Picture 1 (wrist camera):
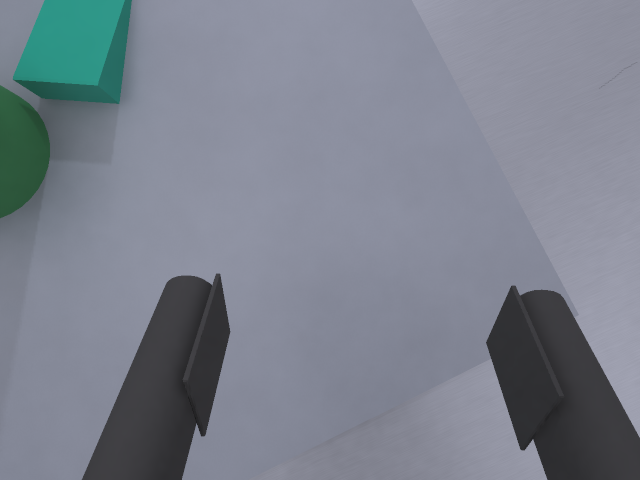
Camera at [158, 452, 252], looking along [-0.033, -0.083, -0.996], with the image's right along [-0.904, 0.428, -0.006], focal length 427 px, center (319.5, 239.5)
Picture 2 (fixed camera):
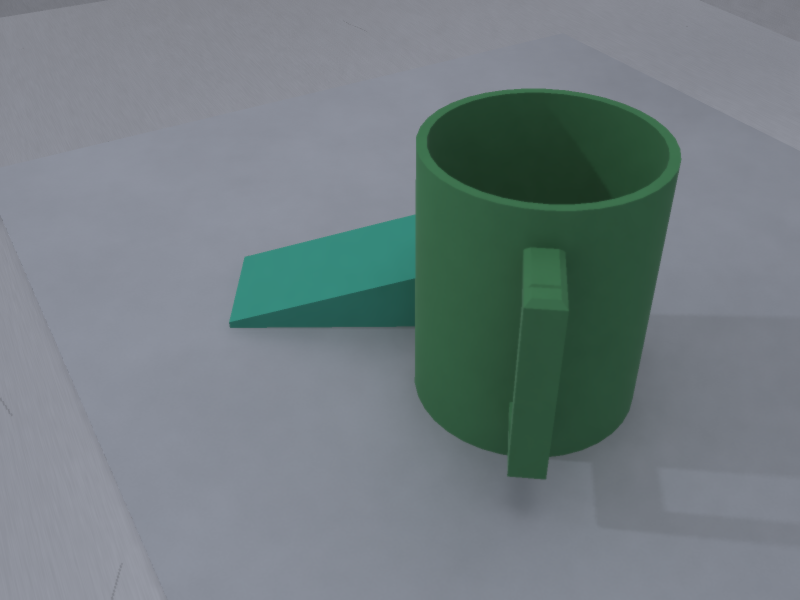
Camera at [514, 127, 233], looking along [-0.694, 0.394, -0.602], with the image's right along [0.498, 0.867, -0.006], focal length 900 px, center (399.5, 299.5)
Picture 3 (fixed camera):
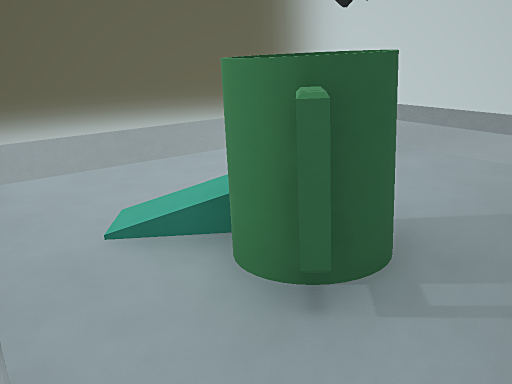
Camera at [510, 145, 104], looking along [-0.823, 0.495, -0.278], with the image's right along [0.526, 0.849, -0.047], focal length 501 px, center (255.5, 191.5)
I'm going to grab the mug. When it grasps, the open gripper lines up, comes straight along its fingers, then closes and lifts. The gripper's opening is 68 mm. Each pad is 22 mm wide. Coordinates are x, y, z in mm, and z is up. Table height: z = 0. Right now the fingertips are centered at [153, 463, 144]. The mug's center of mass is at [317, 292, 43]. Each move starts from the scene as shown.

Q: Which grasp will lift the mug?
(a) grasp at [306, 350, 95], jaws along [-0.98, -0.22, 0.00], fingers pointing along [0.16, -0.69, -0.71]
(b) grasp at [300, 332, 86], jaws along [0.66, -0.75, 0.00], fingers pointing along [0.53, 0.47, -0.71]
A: (b)

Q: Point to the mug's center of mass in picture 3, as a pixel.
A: [310, 173]
